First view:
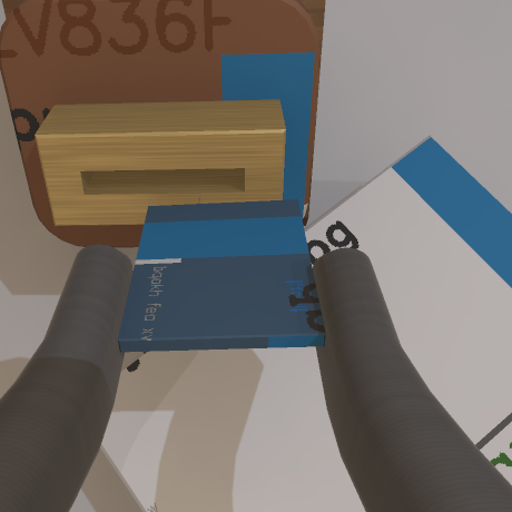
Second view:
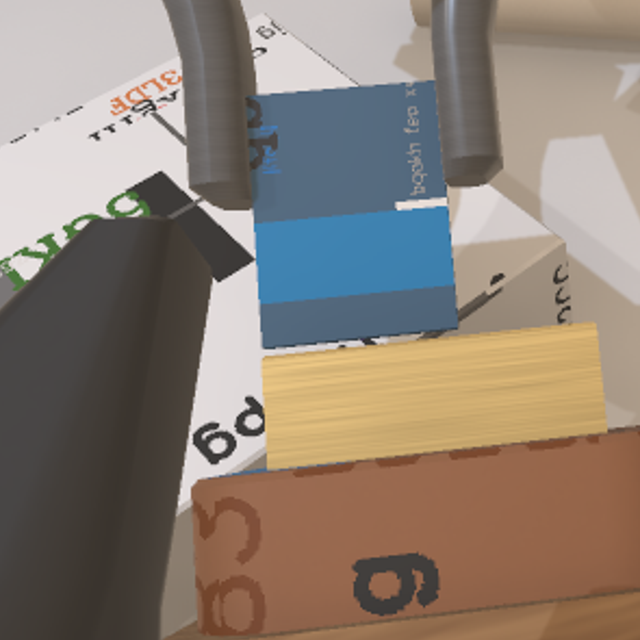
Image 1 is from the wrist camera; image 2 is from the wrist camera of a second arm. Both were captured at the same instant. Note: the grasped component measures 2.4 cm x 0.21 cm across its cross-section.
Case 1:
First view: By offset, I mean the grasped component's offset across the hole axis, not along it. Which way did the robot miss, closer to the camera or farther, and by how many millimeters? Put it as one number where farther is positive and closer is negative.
+3 mm
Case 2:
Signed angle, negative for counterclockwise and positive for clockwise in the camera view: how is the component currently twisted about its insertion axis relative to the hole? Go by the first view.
-1.9°
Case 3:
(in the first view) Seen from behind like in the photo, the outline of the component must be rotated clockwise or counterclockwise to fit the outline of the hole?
clockwise
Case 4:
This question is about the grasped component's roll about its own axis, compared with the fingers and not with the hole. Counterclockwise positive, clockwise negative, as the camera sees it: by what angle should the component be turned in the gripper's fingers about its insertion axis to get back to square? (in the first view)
-3.7°
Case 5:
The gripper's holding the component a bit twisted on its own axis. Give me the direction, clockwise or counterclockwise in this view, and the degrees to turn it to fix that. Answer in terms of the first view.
Clockwise, 3.7°
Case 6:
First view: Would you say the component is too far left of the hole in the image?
No
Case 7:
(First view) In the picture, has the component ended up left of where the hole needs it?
No
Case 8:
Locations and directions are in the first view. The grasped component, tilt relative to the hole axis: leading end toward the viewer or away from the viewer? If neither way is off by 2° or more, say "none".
none
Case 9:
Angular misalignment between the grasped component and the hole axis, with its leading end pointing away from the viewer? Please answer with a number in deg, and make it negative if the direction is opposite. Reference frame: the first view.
1.3
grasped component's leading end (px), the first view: (222, 207)
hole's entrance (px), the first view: (163, 181)
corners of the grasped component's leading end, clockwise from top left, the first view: (148, 205), (297, 198), (297, 210), (149, 216)
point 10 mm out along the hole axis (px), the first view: (156, 214)
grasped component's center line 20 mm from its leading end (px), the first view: (221, 281)
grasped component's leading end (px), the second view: (361, 339)
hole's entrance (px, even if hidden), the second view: (436, 342)
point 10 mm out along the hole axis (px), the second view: (430, 261)
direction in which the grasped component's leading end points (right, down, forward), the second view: [0.11, 0.98, -0.15]
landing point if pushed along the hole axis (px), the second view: (362, 352)
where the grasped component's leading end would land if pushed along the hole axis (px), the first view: (222, 202)
